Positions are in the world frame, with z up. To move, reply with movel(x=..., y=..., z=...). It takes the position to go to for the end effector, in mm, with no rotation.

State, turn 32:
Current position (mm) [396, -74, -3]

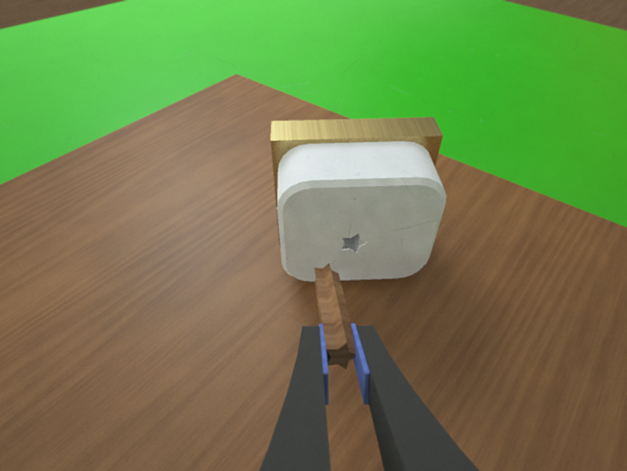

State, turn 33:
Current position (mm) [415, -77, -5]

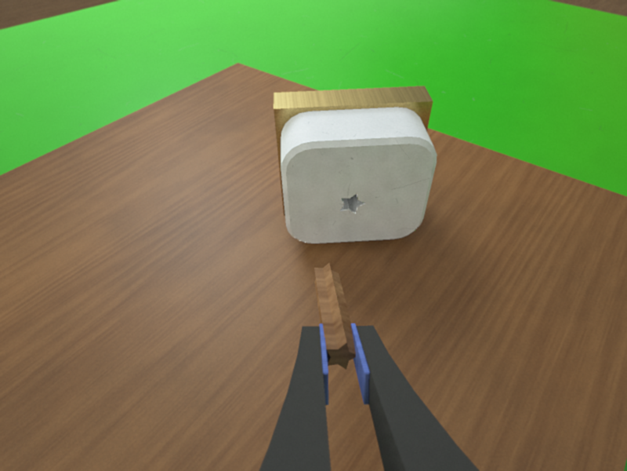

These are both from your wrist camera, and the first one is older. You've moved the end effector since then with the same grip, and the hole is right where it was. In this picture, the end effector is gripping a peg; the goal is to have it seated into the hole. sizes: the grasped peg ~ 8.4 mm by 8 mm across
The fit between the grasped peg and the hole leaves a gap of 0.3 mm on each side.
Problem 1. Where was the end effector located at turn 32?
[396, -74, -3]
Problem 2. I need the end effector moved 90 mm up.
movel(x=415, y=-77, z=85)
